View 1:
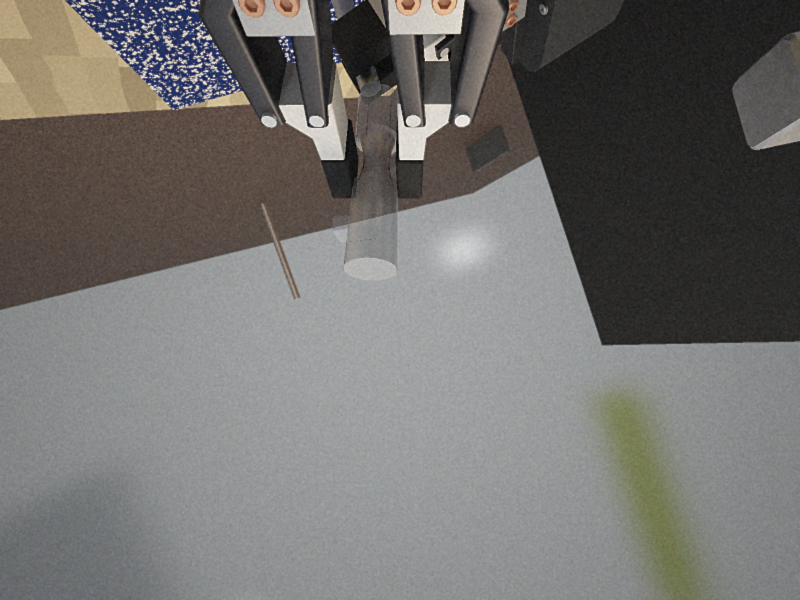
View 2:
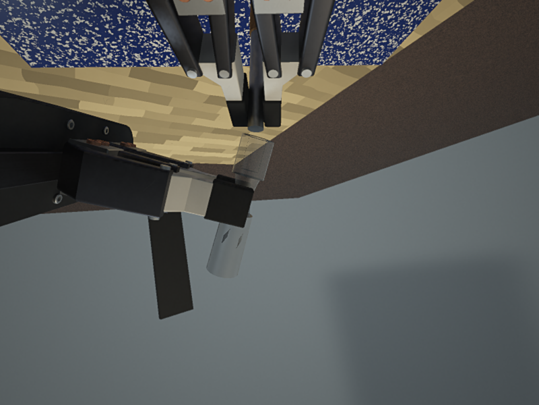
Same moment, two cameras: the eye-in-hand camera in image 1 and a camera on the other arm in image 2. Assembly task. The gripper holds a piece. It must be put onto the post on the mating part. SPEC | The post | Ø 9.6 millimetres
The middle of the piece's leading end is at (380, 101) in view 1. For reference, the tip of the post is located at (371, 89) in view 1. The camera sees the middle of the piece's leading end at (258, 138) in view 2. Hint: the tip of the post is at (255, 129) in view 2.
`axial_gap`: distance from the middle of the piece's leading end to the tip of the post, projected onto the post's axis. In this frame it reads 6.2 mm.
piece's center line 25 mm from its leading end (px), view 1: (377, 145)
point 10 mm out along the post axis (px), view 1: (377, 108)
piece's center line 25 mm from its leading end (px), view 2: (246, 179)
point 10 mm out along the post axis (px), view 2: (255, 145)
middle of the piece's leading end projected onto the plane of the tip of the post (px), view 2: (258, 127)
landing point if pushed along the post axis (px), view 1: (376, 89)

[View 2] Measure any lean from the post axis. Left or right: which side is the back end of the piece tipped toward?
Left

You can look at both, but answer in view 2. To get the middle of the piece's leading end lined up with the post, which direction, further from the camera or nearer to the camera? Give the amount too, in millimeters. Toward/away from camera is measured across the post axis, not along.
further, 2.1 mm

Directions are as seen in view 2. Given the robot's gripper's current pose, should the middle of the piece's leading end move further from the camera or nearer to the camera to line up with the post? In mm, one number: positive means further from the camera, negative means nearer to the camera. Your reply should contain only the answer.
2.1

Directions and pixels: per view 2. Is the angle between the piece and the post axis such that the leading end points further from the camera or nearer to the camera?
nearer

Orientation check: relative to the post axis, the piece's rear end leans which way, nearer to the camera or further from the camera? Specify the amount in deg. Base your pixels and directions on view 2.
further, 17 degrees

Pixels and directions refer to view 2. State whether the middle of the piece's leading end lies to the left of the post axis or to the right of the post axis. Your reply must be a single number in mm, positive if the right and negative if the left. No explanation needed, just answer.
1.7

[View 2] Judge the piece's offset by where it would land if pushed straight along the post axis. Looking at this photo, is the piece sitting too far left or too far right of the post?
It's sitting too far right.

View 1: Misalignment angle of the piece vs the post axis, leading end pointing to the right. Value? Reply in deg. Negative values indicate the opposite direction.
16

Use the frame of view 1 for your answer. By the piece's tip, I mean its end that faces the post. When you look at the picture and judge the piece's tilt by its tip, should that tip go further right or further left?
The tip should go further left.
